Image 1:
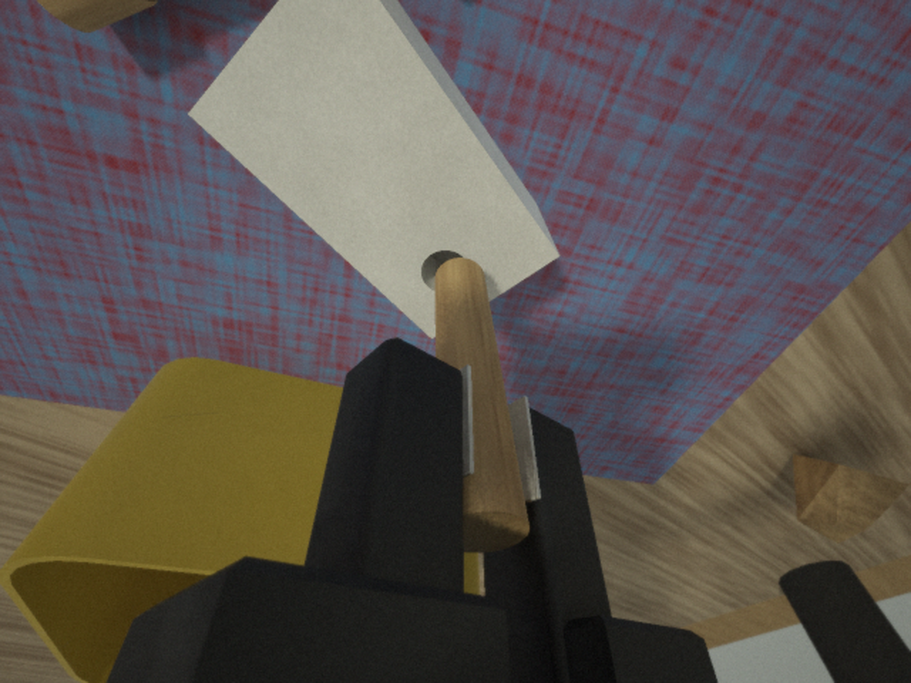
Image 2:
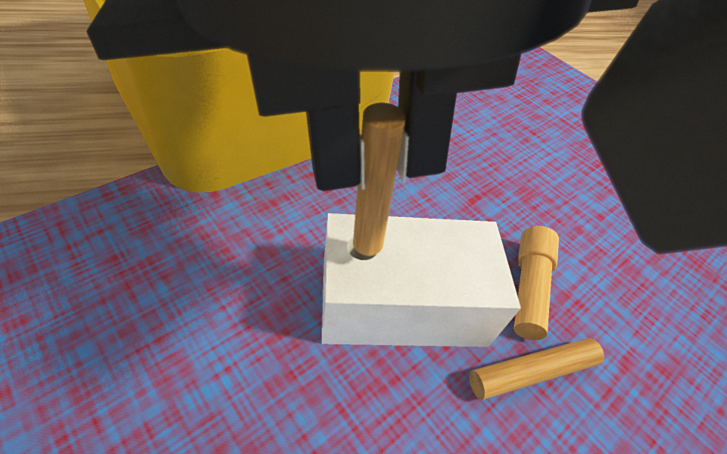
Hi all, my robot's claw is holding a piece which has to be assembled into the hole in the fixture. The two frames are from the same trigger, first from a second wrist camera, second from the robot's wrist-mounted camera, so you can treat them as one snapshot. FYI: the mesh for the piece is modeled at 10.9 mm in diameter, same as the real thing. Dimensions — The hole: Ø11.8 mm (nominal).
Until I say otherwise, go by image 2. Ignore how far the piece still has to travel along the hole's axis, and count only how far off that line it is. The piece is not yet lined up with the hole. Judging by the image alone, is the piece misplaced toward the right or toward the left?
Toward the right
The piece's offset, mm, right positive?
1.6 mm
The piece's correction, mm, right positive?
-1.6 mm
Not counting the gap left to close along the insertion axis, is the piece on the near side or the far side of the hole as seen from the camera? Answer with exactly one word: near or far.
near
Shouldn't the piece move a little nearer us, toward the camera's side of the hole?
No
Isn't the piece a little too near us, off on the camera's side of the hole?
Yes
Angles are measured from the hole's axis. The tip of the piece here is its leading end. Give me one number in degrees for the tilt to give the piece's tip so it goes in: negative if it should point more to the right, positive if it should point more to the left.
+3°
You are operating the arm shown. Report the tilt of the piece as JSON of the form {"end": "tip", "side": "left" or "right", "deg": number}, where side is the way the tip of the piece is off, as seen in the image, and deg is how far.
{"end": "tip", "side": "right", "deg": 3}
